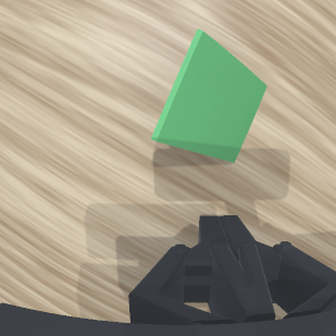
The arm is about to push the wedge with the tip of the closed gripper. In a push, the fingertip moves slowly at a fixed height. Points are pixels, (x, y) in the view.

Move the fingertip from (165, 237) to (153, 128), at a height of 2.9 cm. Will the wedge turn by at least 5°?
Yes.
